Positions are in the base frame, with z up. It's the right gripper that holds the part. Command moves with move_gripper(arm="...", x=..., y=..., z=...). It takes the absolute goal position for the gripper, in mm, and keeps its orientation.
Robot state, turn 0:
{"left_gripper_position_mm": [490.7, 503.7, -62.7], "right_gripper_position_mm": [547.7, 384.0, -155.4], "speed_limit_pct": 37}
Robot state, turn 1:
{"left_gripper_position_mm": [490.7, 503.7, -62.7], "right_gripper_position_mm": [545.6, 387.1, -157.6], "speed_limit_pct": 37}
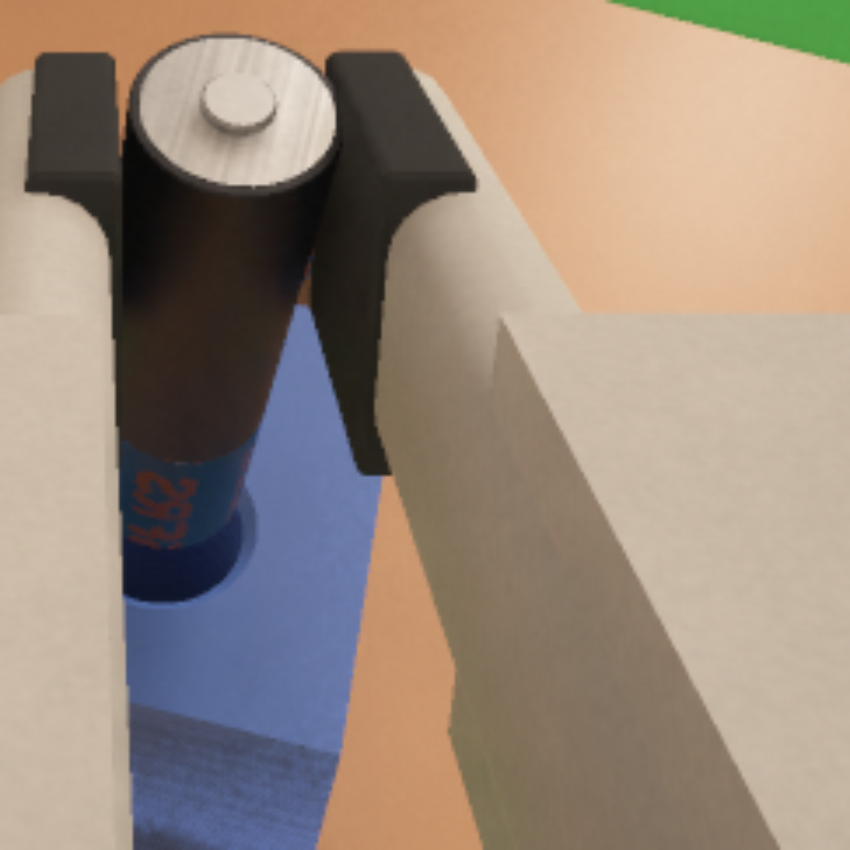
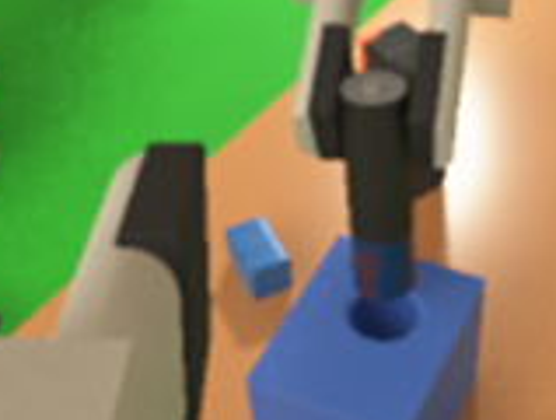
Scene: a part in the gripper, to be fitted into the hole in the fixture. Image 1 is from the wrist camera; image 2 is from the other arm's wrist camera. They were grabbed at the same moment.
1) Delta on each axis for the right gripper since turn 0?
[-2.1, 3.1, -2.2]
